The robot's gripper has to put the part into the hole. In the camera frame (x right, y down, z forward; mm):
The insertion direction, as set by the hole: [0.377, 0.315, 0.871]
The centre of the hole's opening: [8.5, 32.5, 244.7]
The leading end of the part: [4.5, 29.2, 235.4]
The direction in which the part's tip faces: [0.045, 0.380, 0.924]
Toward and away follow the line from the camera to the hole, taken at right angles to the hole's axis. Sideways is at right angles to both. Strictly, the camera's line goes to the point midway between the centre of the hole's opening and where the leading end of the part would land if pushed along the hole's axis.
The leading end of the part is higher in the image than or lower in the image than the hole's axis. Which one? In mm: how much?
0.0 mm
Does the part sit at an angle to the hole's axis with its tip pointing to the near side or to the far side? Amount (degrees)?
15 degrees to the far side
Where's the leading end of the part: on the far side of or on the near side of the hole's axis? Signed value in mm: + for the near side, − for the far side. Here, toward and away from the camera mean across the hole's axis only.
+0.1
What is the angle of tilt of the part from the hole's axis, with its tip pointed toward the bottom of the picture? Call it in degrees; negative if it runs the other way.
+12
